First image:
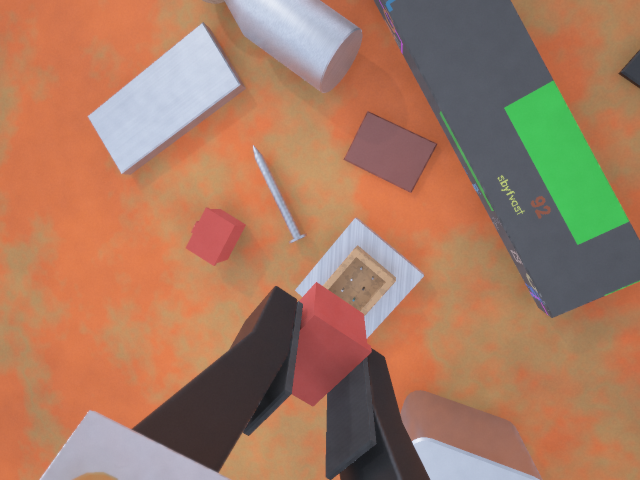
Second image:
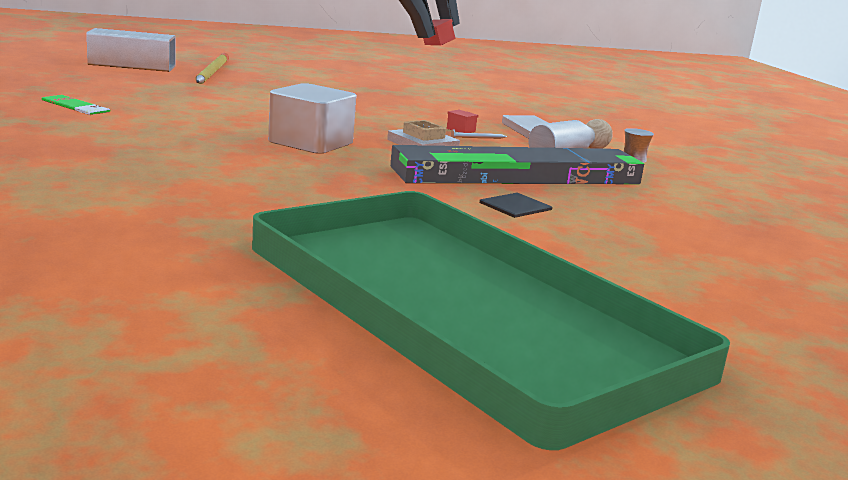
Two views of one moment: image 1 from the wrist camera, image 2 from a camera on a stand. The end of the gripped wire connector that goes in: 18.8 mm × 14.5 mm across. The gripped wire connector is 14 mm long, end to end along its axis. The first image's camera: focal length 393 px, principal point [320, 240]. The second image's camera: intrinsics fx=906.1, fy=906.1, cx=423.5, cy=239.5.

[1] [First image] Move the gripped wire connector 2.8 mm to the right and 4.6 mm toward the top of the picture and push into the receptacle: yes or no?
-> No. That move goes the wrong way. Swing the gripped wire connector's back end 9 degrees to the left and 19 degrees toward the top of the picture, pivoting on its leading end. Move the gripped wire connector 2.8 mm to the right and 4.6 mm toward the bottom of the picture. Then slide it straight in.
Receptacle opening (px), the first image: [355, 287]
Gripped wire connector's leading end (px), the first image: [316, 322]
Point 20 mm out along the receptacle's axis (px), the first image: [348, 299]
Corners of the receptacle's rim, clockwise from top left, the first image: [356, 256], [385, 282], [354, 317], [325, 292]
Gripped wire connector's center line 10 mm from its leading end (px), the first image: [314, 349]
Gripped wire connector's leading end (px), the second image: [440, 42]
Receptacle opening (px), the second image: [424, 124]
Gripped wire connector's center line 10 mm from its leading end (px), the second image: [436, 28]
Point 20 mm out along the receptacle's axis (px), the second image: [427, 98]
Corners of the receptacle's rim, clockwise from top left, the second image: [408, 122], [424, 120], [441, 127], [425, 128]
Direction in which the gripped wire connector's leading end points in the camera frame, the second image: [0.26, 0.87, 0.42]
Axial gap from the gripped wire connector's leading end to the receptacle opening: 61.5 mm
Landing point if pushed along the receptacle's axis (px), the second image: [431, 124]
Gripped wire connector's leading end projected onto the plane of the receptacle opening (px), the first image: [348, 276]
